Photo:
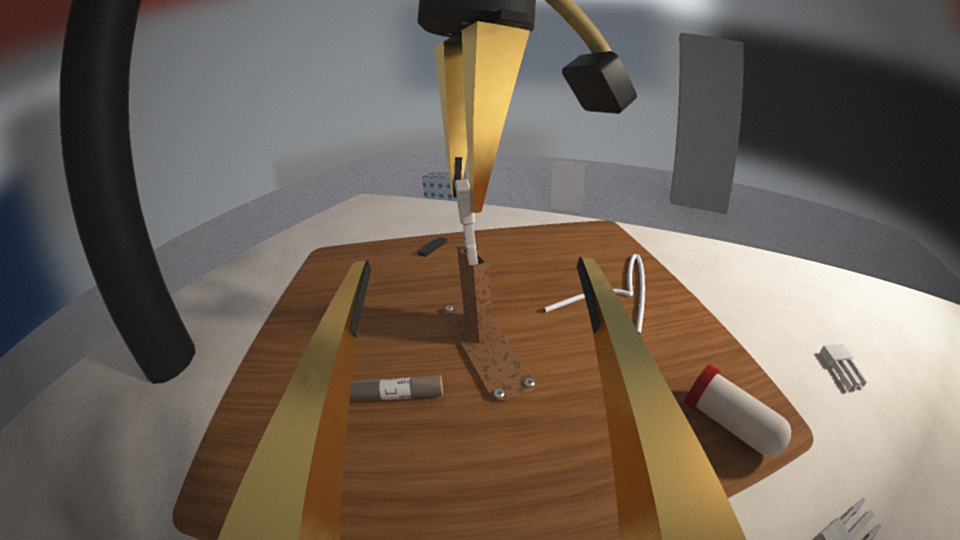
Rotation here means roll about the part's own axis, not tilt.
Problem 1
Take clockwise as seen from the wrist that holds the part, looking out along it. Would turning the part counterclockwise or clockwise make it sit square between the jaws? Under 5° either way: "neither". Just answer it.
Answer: Counterclockwise
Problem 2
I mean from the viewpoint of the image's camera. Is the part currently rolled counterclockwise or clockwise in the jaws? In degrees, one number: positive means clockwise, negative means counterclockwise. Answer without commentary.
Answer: 16
